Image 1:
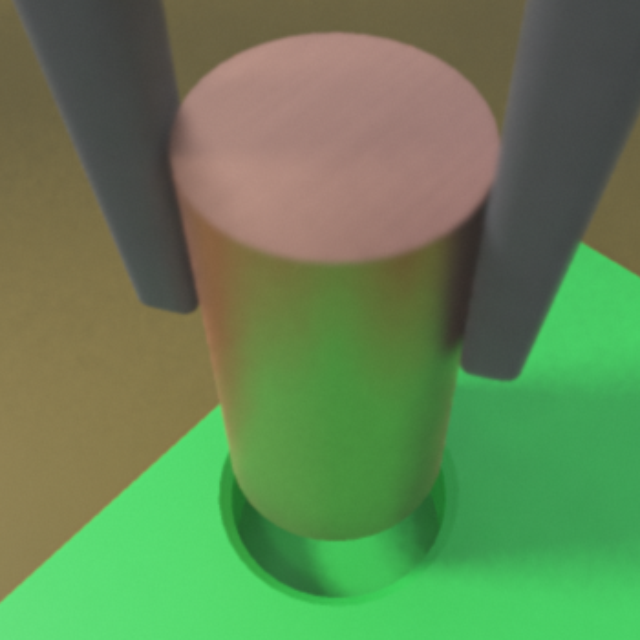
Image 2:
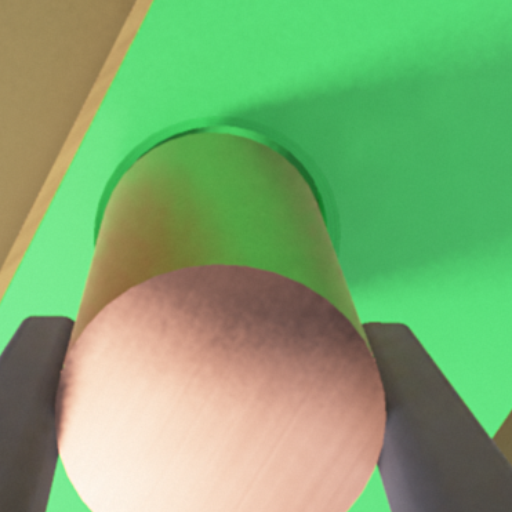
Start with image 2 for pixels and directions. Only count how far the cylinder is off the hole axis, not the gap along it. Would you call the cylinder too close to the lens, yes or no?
Yes
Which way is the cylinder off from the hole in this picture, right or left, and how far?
Left, 0.7 mm
